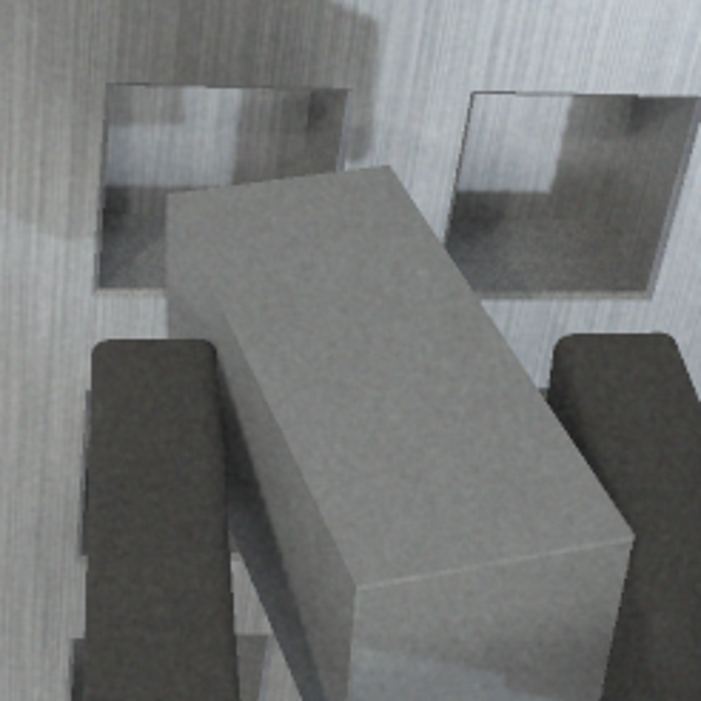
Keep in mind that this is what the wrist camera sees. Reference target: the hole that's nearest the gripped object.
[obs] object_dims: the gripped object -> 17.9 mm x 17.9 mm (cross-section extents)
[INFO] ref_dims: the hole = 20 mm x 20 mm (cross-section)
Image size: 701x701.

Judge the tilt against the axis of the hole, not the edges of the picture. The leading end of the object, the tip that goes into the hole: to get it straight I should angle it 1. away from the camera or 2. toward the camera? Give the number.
1

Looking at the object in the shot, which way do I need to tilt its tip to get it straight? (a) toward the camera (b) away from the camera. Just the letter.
b

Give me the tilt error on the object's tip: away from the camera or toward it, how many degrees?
Toward the camera, 3°

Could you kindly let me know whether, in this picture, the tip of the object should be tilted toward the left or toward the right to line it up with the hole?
The tip should be tilted toward the right.

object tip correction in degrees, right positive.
7

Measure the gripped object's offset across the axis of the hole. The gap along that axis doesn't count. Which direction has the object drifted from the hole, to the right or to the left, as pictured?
It has drifted to the right.

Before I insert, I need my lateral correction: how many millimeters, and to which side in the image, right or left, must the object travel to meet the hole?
3 mm, left

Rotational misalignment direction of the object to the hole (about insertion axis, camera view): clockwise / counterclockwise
counterclockwise

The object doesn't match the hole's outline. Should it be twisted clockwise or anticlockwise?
clockwise
